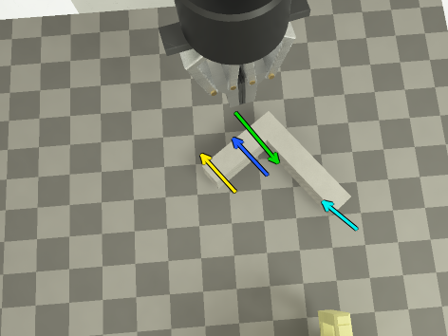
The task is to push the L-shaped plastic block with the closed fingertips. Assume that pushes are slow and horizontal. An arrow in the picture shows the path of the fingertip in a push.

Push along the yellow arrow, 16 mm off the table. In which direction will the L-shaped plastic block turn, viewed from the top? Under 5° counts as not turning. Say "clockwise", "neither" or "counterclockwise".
clockwise
